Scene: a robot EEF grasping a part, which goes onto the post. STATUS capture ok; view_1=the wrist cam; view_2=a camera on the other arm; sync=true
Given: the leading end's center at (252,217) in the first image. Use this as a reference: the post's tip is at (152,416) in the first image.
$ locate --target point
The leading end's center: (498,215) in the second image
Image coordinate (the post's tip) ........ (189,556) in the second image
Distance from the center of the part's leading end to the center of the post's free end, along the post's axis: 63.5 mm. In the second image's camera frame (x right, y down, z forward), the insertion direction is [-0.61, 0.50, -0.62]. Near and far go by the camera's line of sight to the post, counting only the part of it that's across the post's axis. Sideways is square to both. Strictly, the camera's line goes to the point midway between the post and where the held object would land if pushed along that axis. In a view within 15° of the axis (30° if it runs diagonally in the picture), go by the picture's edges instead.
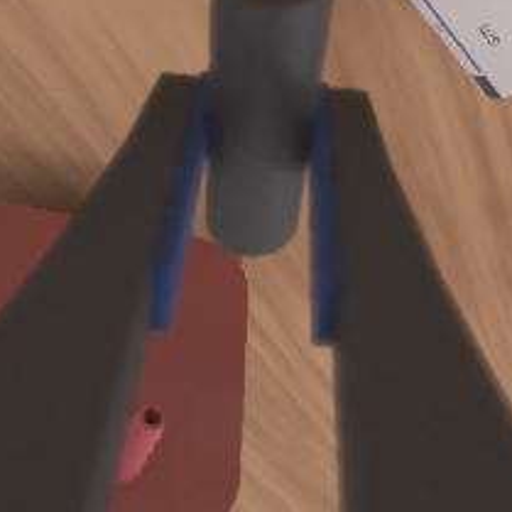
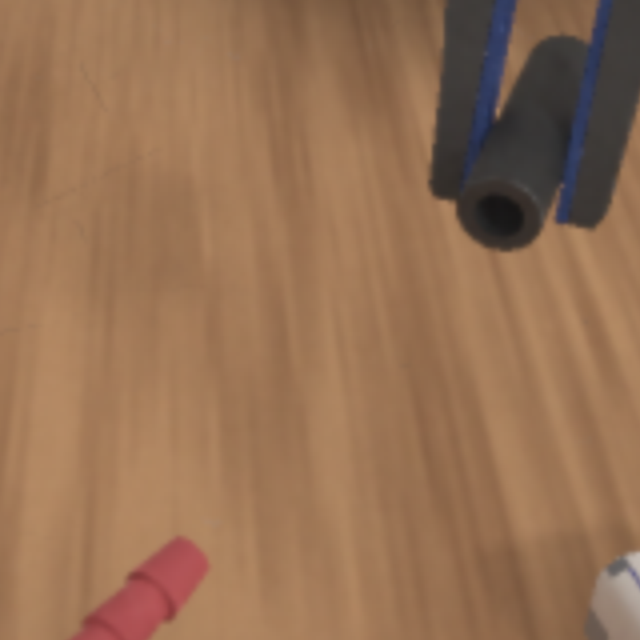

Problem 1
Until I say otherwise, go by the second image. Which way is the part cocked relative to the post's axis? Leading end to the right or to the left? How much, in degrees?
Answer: right, 12 deg
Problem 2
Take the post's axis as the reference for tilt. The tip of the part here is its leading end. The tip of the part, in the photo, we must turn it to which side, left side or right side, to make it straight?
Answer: left
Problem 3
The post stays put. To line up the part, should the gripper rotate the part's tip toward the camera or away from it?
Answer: Rotate the tip 7° away from the camera.
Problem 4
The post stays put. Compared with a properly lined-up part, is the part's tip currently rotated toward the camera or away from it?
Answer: The tip is rotated 7° toward the camera.
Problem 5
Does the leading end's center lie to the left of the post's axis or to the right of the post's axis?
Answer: left
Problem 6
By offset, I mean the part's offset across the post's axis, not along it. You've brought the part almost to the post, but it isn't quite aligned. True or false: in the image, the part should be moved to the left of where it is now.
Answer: False
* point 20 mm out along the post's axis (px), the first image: (179,367)
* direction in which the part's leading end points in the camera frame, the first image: [-0.05, 0.68, 0.73]
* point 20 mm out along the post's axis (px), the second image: (308,433)
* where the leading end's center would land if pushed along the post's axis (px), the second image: (176,540)
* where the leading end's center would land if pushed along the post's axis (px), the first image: (142,421)
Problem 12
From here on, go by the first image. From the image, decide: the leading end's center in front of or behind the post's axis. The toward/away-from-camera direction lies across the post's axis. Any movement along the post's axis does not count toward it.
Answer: in front
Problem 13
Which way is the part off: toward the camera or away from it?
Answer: Toward the camera, 1.6 mm.
